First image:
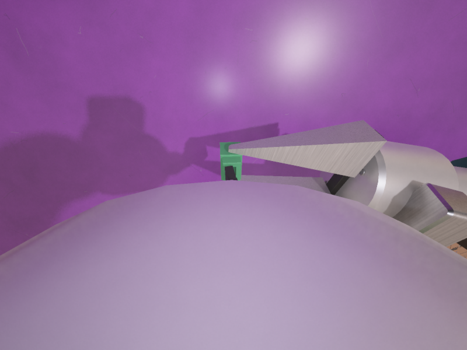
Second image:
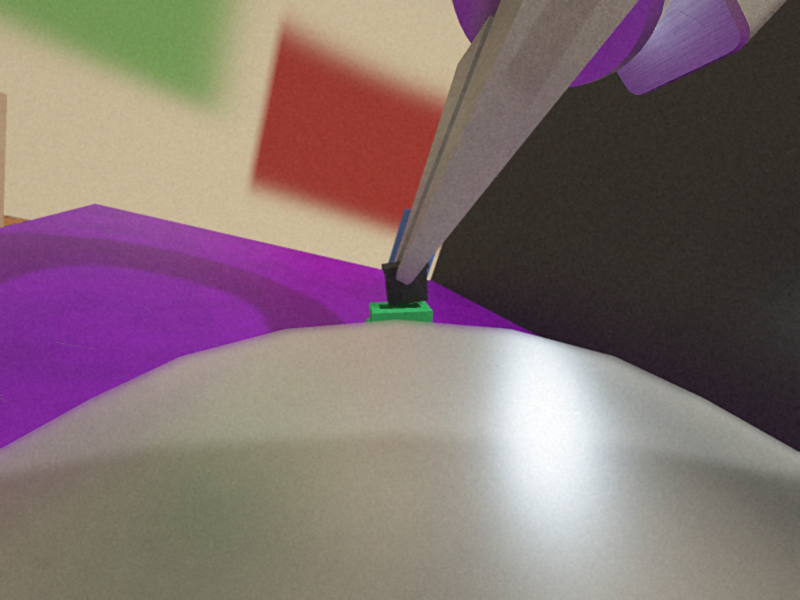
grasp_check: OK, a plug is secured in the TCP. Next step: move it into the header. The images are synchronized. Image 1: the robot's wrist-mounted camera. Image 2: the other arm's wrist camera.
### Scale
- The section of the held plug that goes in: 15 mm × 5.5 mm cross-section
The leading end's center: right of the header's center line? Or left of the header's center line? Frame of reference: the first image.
left

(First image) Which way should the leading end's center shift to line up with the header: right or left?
right

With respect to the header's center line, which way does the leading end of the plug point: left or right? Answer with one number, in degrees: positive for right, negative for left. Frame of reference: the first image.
-8

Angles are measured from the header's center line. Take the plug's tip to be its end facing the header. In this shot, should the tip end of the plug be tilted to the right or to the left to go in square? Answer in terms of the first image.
It should be tilted to the right.

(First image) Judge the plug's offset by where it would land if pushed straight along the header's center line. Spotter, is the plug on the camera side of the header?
Yes

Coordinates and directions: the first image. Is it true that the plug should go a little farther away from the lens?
Yes

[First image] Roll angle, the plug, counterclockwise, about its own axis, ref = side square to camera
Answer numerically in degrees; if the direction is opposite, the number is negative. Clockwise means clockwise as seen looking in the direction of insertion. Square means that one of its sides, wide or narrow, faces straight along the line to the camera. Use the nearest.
-9

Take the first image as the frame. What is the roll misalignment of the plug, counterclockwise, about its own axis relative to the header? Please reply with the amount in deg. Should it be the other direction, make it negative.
2

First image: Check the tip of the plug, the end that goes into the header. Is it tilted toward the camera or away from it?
Toward the camera

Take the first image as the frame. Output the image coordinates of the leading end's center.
(228, 173)

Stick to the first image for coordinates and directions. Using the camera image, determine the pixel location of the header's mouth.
(231, 174)

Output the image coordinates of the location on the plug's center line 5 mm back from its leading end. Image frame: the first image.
(230, 178)

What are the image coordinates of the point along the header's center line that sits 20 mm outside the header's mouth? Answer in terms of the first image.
(233, 196)

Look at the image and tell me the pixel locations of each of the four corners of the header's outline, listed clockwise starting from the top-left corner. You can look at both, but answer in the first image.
(227, 167), (236, 166), (235, 182), (227, 182)

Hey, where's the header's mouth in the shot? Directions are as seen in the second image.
(399, 306)

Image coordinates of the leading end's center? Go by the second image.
(407, 300)

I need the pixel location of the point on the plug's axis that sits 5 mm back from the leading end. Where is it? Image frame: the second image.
(406, 288)

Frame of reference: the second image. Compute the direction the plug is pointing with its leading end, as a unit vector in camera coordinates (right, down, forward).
[0.07, 0.90, 0.43]

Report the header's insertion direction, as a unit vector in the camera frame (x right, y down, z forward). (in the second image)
[-0.01, 0.96, 0.27]

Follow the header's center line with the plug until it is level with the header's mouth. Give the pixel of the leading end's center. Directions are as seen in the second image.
(407, 304)

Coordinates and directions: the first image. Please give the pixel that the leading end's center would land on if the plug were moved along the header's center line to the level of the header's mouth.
(228, 171)
